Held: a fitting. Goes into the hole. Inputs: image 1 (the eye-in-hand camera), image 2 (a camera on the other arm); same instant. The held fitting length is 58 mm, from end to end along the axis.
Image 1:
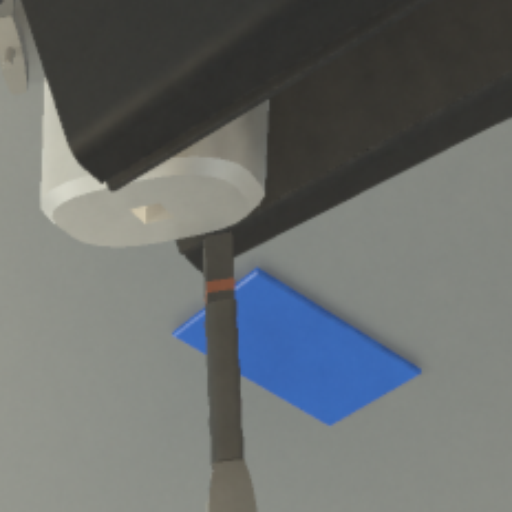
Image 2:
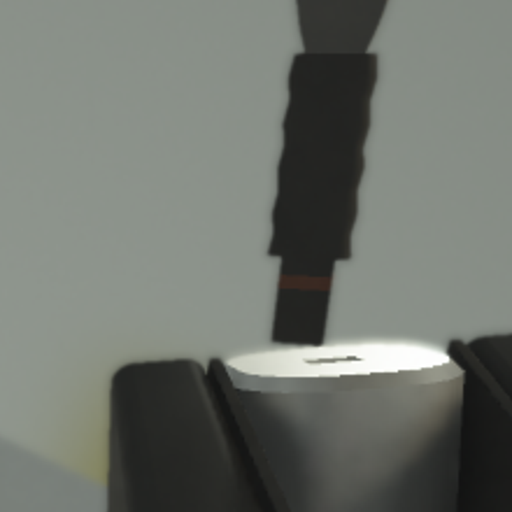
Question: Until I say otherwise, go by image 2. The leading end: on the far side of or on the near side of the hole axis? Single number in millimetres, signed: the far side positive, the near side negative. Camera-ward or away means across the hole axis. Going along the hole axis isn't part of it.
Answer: -5.7

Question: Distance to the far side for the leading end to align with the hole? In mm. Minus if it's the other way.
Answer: 5.7

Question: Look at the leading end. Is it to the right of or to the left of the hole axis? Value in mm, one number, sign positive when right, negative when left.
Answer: -2.7

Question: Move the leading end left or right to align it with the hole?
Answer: Right

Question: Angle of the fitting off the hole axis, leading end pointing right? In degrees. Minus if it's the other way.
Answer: -6

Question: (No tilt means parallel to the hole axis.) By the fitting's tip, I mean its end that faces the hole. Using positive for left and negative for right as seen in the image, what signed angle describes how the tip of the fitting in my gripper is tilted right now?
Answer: 6°

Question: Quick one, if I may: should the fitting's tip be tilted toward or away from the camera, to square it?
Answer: Toward

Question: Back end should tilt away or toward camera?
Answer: away

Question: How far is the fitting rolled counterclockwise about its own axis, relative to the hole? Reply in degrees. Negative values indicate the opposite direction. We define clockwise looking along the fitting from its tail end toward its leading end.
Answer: -20
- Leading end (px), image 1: (217, 243)
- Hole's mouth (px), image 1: (152, 213)
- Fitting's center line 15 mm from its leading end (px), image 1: (224, 403)
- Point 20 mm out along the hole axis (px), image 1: (143, 436)
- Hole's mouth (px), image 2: (332, 360)
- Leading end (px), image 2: (297, 341)
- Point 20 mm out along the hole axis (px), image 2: (338, 101)
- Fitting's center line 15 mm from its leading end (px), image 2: (324, 140)
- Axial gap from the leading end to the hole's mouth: 2.3 mm
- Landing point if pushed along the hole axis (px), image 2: (296, 371)
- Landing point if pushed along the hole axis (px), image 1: (218, 216)
